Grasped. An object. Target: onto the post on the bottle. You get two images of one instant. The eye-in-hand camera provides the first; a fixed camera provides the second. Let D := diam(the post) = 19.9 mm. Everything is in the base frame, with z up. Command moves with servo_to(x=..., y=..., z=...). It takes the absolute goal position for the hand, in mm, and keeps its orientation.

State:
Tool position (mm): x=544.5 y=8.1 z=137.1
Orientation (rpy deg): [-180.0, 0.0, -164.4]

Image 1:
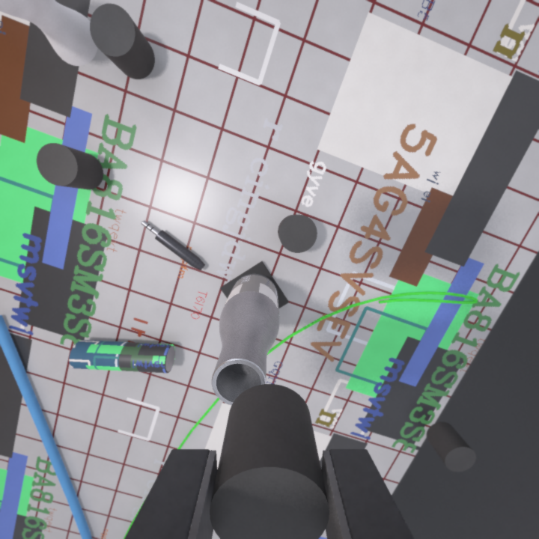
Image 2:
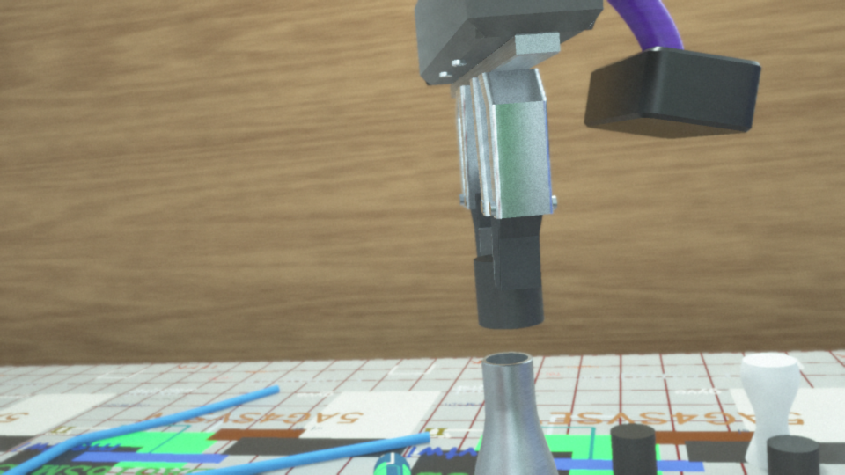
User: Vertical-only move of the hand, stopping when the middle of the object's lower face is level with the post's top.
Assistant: servo_to(x=544.5, y=8.1, z=120.6)

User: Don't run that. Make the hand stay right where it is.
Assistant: servo_to(x=544.5, y=8.1, z=137.1)
